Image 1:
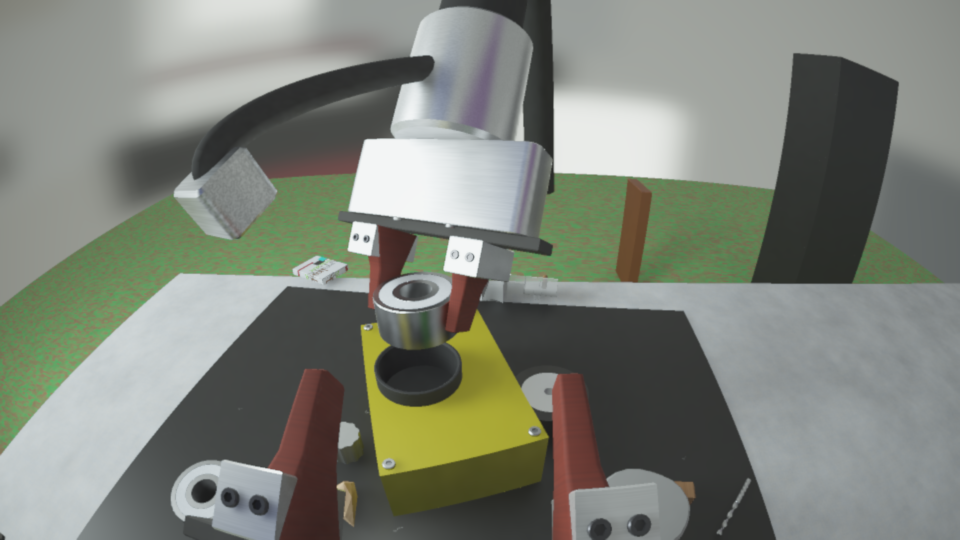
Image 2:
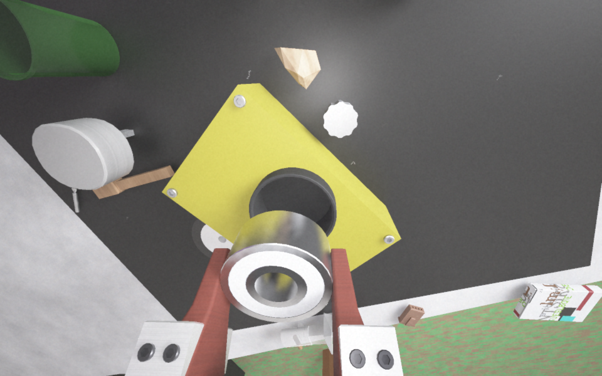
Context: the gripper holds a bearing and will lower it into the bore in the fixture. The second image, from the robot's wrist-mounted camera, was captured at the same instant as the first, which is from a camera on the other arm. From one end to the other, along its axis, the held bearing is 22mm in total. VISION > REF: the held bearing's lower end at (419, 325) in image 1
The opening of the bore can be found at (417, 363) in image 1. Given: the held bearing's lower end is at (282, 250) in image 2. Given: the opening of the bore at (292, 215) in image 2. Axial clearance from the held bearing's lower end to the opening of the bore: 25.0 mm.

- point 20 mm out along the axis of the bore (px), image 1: (414, 335)
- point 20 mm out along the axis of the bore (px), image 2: (286, 236)
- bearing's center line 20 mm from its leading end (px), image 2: (276, 283)
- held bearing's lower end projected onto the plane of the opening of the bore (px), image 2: (290, 221)
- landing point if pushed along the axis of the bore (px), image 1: (423, 359)
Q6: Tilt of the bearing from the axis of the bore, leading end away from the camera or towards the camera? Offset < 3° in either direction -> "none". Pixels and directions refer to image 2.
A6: none
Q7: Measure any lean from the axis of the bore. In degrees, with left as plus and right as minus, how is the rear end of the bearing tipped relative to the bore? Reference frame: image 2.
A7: -2.9°
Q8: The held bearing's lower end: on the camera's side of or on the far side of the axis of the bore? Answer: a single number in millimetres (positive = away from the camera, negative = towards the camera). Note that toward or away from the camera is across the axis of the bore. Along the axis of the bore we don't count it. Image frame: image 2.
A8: 4.6
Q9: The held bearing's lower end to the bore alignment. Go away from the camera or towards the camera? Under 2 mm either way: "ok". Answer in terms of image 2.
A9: towards
